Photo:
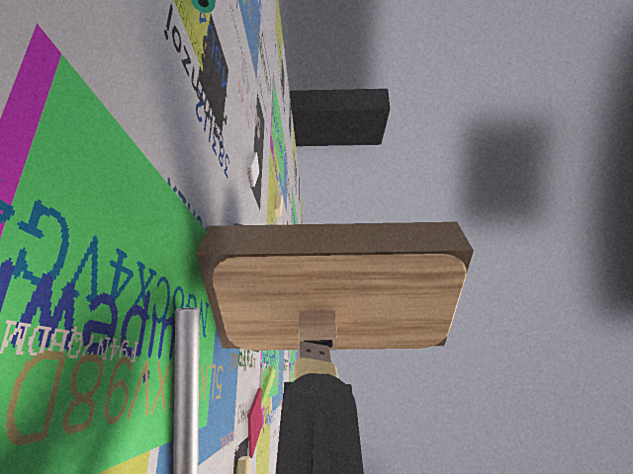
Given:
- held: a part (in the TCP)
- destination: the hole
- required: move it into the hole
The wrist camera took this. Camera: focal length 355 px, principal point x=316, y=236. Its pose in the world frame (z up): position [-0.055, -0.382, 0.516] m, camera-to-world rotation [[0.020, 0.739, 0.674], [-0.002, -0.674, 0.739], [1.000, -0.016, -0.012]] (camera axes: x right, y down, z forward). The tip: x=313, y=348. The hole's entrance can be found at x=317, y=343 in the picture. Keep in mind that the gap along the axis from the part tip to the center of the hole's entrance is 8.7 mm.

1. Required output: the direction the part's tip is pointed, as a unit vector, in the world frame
[0.43, 0.90, -0.07]
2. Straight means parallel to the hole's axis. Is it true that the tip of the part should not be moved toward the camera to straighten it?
No
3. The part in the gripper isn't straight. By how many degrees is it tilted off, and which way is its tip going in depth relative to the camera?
19°, tip away from the camera
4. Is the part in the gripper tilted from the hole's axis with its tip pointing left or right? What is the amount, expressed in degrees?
4° left
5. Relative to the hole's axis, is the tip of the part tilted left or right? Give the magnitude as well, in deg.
4° left
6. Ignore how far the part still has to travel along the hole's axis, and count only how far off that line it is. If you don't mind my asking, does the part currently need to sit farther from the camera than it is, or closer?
farther
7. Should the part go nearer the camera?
No
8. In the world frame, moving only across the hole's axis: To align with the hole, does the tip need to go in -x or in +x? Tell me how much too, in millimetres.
8.8 mm +x
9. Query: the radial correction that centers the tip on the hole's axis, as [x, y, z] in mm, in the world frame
[8.8, -1.0, 1.8]
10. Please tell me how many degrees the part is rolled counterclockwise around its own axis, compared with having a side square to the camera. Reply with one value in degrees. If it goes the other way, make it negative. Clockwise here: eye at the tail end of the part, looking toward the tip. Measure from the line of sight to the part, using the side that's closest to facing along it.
-18
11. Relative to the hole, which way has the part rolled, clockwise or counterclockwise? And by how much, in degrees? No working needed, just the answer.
16° clockwise
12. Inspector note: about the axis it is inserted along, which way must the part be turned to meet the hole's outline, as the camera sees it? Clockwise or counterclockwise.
counterclockwise
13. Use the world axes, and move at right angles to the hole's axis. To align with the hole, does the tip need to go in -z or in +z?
+z
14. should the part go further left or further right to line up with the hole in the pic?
further right
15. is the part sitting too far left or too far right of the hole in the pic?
too far left
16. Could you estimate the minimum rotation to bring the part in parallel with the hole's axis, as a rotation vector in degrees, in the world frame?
[4, 0, 19]
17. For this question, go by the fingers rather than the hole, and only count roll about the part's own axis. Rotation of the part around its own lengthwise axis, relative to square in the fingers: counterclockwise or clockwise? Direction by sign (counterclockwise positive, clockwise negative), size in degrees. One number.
-11
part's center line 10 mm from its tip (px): x=314, y=363
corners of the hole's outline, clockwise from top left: x=302, y=340, x=332, y=339, x=332, y=347, x=303, y=347
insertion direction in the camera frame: [0.00, -0.59, 0.81]
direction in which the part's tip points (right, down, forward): [-0.06, -0.29, 0.95]
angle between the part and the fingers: 20°
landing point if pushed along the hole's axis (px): x=313, y=330
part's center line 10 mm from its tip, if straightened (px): x=312, y=370
